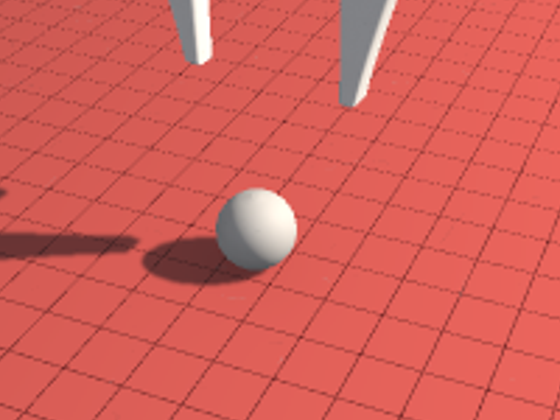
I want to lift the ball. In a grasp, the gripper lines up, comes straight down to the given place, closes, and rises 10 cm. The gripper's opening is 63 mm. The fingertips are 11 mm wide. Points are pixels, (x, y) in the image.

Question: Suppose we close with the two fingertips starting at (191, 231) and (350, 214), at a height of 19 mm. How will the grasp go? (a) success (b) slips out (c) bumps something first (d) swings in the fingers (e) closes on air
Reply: a
